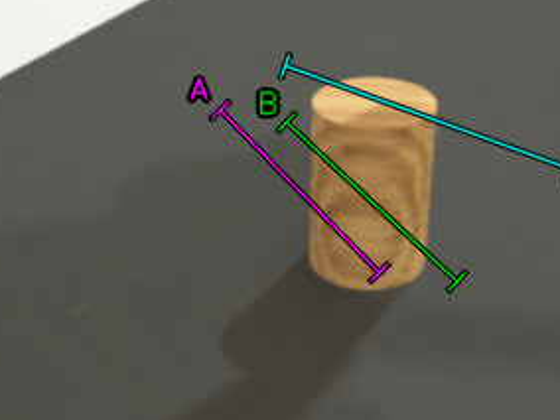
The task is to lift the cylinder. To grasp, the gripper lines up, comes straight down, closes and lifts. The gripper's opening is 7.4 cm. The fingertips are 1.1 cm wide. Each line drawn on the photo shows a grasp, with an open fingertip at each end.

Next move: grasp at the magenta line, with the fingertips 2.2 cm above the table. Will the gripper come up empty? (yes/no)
yes
